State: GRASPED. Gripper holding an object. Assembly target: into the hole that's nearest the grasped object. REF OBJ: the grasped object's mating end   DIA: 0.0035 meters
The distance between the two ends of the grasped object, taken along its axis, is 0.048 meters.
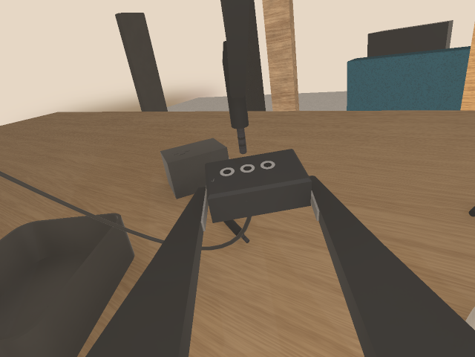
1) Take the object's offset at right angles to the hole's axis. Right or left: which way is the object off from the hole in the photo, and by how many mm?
Left, 1.1 mm
